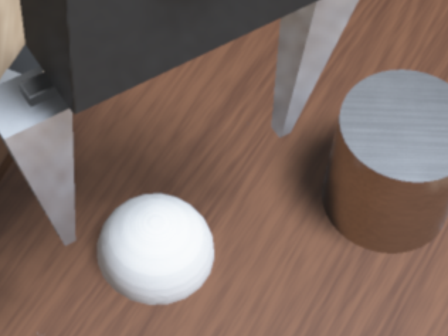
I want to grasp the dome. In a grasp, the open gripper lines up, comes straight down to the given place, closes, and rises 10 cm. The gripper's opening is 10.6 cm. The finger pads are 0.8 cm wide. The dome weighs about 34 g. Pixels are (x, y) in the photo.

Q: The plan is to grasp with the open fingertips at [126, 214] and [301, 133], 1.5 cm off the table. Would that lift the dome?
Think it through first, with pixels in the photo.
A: Way in: a finger hits the dome at [128, 209].
Answer: No
